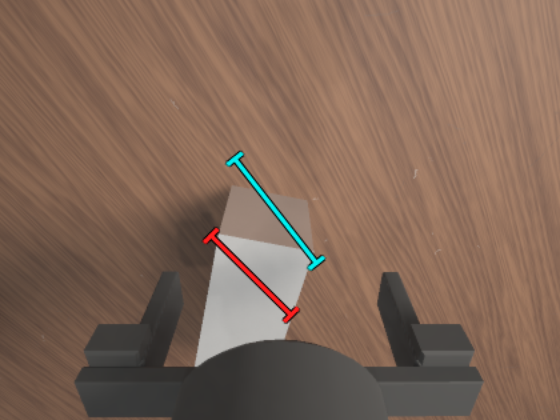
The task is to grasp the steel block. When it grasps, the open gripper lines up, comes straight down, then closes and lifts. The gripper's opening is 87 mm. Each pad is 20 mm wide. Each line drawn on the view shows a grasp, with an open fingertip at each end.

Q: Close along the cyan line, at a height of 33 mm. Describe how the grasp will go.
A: It slips out of the fingers as they lift.
